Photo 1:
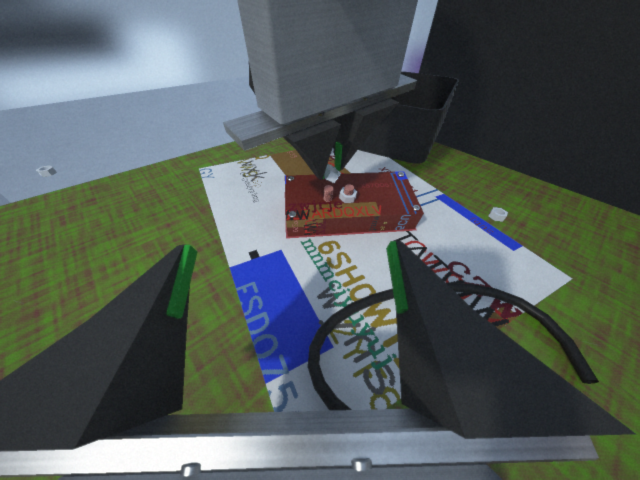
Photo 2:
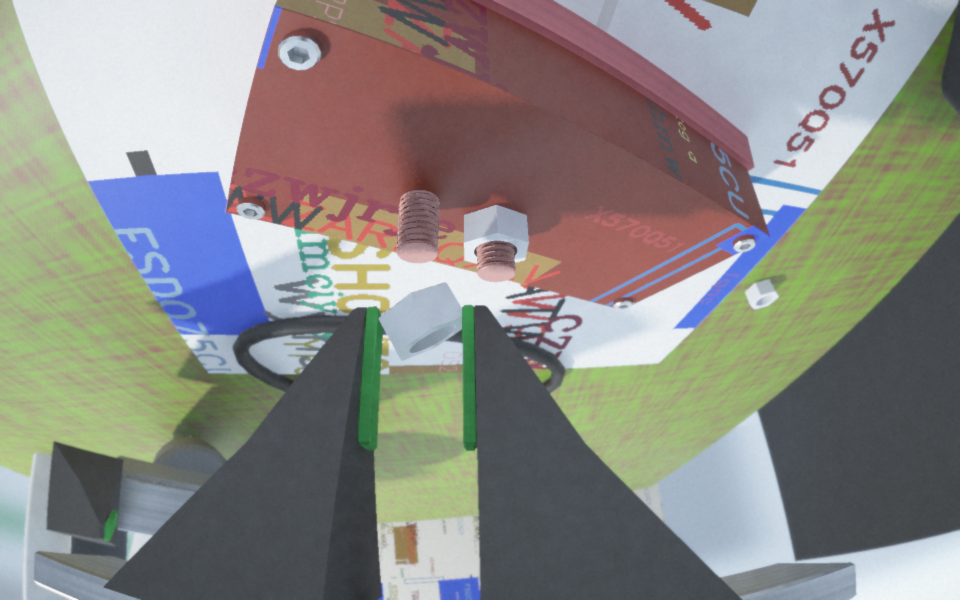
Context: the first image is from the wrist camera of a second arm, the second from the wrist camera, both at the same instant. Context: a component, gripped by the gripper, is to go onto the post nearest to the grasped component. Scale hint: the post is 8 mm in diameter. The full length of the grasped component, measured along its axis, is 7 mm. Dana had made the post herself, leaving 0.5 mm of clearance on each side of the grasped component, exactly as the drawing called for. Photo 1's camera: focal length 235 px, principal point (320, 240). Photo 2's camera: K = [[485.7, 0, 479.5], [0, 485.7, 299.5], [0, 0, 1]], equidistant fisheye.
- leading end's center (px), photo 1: (328, 176)
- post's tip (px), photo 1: (328, 188)
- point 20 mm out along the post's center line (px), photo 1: (330, 168)
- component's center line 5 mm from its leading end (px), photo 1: (332, 171)
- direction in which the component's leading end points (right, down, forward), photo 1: [-0.49, 0.65, 0.58]
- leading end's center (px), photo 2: (413, 305)
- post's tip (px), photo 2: (417, 254)
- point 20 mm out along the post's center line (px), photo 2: (413, 359)
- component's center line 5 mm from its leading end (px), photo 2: (427, 330)
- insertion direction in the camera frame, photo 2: [-0.02, -0.92, 0.40]
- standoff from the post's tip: 10.7 mm
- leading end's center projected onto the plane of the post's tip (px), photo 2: (416, 250)
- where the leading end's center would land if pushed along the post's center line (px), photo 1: (327, 187)
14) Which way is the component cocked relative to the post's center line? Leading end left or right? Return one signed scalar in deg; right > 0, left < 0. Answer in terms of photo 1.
-26
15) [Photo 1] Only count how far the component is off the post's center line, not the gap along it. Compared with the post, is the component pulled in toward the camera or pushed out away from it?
Pushed out
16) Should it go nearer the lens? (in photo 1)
Yes
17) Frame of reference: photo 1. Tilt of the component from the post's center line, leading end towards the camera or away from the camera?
towards
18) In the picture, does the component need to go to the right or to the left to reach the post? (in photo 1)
It needs to go to the right.
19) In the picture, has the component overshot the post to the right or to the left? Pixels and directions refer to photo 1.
It has overshot to the left.
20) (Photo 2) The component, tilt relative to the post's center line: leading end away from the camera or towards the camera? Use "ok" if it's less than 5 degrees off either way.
ok
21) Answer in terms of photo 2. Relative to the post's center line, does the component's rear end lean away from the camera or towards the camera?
away
